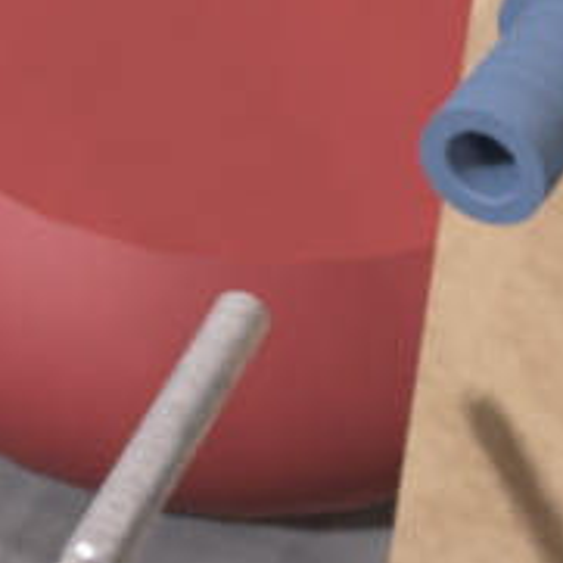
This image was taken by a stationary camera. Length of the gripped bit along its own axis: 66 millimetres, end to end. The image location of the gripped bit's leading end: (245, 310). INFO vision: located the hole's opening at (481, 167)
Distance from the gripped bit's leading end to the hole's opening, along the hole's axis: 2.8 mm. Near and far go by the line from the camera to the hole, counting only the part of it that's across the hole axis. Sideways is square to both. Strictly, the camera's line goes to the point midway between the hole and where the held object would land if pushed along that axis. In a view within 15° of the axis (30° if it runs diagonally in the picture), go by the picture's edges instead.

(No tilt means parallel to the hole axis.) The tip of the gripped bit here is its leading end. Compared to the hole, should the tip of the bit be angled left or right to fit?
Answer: Right.
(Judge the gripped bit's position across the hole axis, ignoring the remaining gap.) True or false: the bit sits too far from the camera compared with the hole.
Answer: True
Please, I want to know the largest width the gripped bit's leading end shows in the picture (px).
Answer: 46 px
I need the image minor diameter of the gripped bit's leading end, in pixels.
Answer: 31 px
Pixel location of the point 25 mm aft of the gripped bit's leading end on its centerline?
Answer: (114, 527)
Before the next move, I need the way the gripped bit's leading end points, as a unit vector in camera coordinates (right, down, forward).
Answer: [0.37, -0.53, 0.77]
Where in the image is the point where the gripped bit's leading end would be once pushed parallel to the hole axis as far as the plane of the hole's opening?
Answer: (262, 290)
